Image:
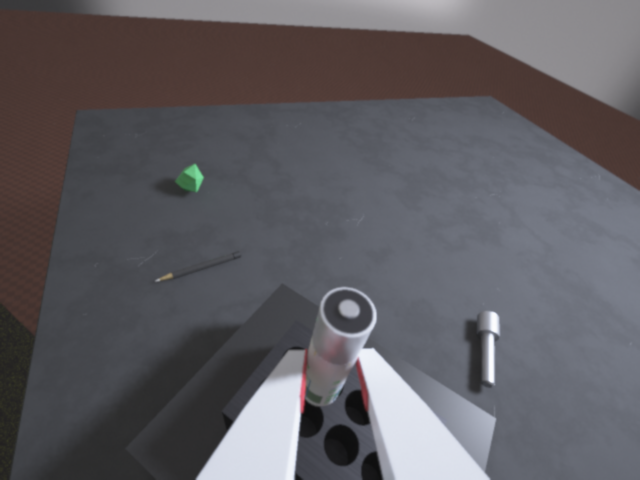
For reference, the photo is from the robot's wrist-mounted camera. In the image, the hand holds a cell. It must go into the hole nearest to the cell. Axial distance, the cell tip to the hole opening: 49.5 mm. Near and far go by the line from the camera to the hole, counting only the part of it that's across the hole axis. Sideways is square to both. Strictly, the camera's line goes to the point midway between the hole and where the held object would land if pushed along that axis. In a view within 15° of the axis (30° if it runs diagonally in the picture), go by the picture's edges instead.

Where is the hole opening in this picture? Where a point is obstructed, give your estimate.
(306, 417)
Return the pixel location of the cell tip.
(319, 385)
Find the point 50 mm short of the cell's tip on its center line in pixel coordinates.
(339, 332)
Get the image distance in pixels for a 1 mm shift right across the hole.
1.8
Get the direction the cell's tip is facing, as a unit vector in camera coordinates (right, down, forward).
[-0.14, 0.69, 0.71]
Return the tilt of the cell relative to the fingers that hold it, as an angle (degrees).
48 degrees
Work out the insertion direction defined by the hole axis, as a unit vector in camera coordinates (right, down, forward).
[-0.14, 0.69, 0.71]
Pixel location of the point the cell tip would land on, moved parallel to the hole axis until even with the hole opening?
(308, 417)
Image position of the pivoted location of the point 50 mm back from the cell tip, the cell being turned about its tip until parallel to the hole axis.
(339, 332)
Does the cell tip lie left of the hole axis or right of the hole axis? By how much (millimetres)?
right, 0.7 mm
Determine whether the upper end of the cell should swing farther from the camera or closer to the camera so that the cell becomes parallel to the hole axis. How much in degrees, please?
0 degrees
